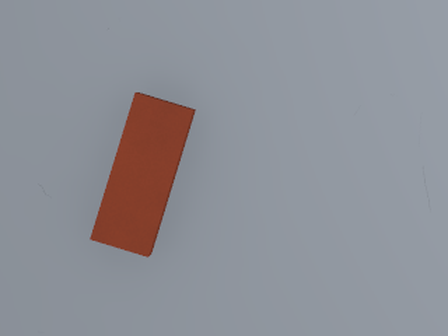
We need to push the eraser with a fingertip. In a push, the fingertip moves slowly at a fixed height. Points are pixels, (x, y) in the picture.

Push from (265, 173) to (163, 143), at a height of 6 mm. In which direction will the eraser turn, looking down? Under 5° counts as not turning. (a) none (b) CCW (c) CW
b
